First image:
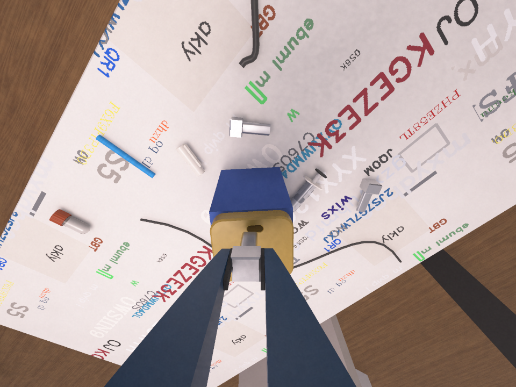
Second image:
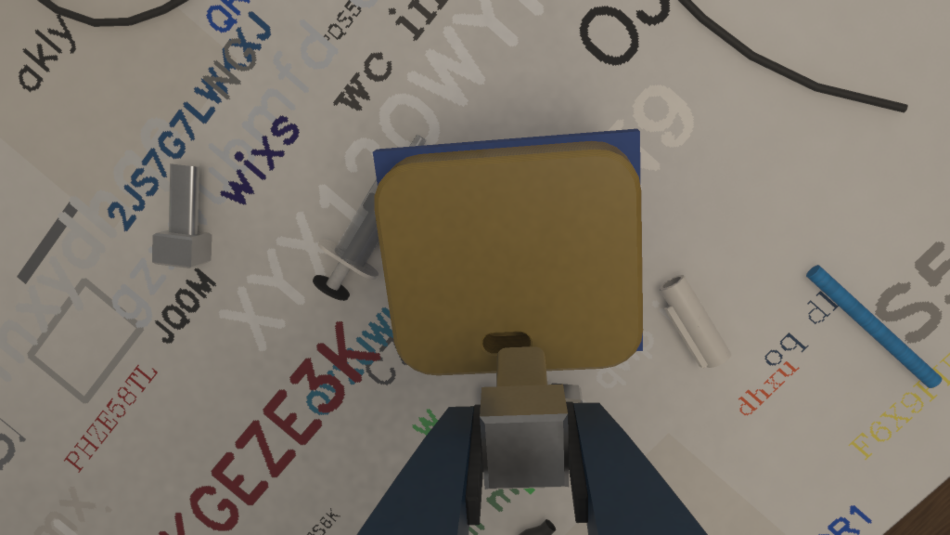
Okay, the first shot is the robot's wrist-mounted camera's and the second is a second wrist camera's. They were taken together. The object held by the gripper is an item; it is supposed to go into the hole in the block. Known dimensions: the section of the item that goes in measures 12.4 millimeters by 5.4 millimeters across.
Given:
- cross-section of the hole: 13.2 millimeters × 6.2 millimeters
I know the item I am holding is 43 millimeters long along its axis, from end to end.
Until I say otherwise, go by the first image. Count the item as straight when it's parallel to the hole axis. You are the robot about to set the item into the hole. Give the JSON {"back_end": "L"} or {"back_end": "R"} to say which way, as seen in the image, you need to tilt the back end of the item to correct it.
{"back_end": "R"}
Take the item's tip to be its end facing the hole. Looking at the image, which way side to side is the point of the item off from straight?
Right
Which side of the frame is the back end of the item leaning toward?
Left
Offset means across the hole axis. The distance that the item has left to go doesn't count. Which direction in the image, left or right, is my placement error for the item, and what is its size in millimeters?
Left, 4.1 mm
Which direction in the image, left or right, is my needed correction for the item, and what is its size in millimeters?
Right, 4.1 mm
